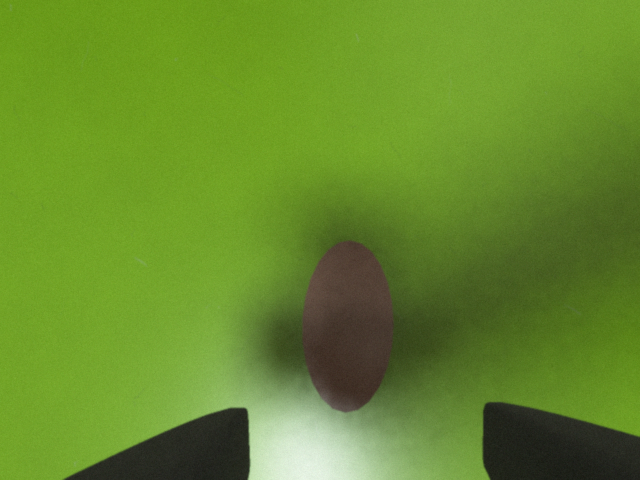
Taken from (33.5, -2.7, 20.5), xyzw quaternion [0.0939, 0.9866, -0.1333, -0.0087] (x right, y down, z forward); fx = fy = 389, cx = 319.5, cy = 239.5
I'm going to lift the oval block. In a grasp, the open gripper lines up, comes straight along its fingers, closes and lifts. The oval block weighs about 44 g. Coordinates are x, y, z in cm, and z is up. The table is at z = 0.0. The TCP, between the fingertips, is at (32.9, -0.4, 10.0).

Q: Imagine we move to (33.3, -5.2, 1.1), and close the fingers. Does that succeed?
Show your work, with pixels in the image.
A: Open fingertips: (260, 295) and (374, 293)
Their height above the table: 1.1 cm
Way in: a finger hits the oval block at (386, 316).
Answer: No.

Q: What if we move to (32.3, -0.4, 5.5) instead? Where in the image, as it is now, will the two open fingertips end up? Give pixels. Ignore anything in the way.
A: (289, 406) and (448, 403)

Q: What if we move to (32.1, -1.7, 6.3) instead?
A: (287, 367) and (451, 364)
